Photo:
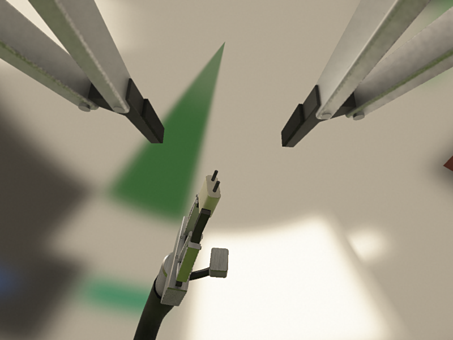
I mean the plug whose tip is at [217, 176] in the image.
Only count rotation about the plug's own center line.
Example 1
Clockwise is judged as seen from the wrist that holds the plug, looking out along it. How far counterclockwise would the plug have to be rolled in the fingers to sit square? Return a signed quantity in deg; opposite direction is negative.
9
